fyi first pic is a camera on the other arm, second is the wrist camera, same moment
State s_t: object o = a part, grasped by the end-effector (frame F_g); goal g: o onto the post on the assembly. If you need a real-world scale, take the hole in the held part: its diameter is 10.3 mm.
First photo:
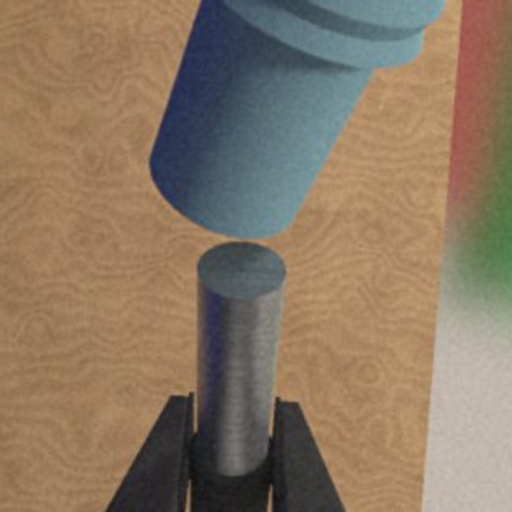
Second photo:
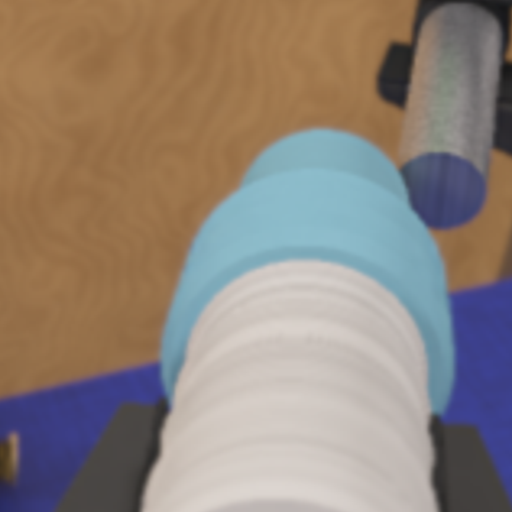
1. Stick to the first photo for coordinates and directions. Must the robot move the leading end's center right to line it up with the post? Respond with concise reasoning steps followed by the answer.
Leading end at (224, 184), post at (241, 268)
Gap along the axis ≈ 2.8 mm
Pushed straight on, it lands at (223, 205)
Its miss has a component of 20.8 px left
Scale that way ≈ 9.01 px/mm
Offset = 20.8 / 9.01 = 2.3 mm
Final answer: yes
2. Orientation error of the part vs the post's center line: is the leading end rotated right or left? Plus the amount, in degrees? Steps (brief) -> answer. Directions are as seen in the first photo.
Leading end at (224, 184)
10 mm back along its center line: (255, 110)
If it were straight, that would be at (226, 100)
The difference has a component of 29.5 px right
At about 9.64 px/mm, that's 29.5 / 9.64 = 3.1 mm
Its tail end leans asin(3.1 / 10) = 18° that way, so its leading end points left
Final answer: 18° left
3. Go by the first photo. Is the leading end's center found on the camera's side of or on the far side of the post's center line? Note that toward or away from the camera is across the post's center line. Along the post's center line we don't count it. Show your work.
The first photo: leading end at (224, 184), post at (241, 268)
The second photo: leading end at (322, 214), post at (439, 191)
Let g be the gap along the axis, d the offset away from the first photo's camera, and s the offset to the right in the first photo
s ≈ -2.3 mm
In the first photo it looks 9.4 mm out along the axis: 0.78 g + 0.63 d + 0.01 s = 9.4
In the second photo it looks -11.4 mm across the axis (right is positive): -1.0 d - 0.02 s = -11.4
Solving: g = 2.8 mm, d = 11.4 mm
Final answer: far side
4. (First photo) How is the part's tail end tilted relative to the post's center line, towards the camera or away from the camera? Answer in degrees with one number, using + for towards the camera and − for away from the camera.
5
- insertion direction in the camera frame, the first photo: [-0.04, 0.68, 0.74]
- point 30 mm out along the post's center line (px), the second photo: (412, 387)
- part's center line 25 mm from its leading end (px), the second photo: (313, 303)
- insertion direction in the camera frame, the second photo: [0.15, -0.67, 0.73]
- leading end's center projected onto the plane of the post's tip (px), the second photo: (326, 198)
